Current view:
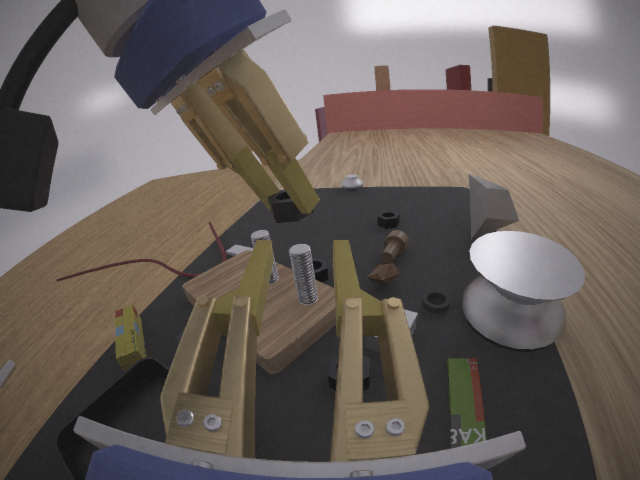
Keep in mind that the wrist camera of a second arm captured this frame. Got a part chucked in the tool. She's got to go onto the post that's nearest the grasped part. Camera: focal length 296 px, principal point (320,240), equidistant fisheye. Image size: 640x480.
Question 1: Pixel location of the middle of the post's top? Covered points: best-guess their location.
(299,248)
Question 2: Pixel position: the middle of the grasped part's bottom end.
(292,213)
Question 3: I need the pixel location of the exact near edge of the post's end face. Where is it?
(300,253)
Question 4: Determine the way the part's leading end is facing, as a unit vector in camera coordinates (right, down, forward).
[0.18, 0.87, 0.46]
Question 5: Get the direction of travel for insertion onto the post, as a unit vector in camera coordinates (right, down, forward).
[0.12, 0.88, 0.45]
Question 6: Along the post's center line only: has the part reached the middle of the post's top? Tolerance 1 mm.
no
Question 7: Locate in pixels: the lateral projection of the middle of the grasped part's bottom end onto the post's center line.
(293,210)
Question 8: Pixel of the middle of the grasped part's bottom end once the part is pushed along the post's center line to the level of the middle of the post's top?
(299,252)
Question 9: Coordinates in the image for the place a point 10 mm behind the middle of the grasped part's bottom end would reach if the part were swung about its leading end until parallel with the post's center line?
(290,199)
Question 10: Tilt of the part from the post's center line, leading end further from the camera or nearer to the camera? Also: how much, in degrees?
0°
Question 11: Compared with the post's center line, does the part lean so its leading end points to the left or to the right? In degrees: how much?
right, 4°
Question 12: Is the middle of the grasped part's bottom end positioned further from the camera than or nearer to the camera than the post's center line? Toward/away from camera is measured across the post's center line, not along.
nearer
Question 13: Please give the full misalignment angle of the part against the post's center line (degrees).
4°
